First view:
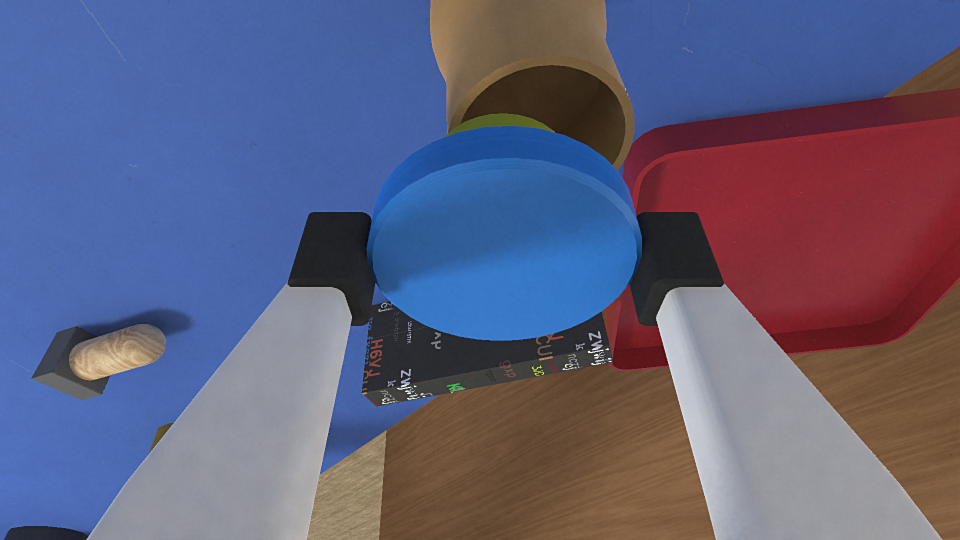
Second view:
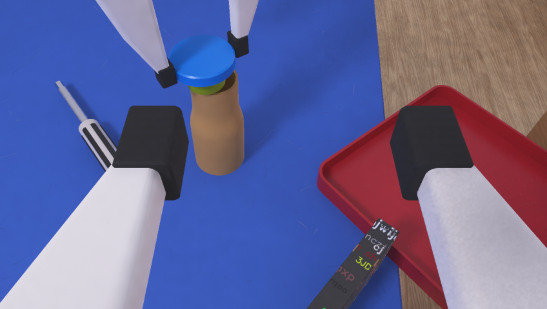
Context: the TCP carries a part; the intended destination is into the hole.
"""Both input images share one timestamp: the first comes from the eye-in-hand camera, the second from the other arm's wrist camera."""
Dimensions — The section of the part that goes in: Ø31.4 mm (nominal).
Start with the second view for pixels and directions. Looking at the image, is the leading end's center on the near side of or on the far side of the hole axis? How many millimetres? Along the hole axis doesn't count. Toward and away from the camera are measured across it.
6.9 mm to the near side
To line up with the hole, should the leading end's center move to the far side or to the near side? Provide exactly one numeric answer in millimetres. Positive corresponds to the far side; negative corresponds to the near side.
6.9
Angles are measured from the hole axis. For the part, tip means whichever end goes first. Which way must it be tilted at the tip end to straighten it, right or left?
left
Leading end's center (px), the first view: (500, 174)
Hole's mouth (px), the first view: (540, 144)
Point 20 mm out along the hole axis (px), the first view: (555, 218)
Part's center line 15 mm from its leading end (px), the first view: (502, 231)
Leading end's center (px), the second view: (206, 81)
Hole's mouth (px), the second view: (213, 77)
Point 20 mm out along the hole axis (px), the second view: (211, 56)
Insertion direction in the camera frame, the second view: [-0.05, 0.62, 0.79]
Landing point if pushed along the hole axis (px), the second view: (206, 84)
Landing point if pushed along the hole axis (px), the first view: (499, 162)
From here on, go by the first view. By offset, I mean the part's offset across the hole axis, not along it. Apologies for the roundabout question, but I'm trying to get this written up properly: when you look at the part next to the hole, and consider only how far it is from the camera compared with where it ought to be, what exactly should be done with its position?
Move it closer to the camera
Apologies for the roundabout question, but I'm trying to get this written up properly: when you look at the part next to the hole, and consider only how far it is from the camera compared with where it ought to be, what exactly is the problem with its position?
It's too far from the camera
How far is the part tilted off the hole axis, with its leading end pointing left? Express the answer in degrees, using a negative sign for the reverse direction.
-3
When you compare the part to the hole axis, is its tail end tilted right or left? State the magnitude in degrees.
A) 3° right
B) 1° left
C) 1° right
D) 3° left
D
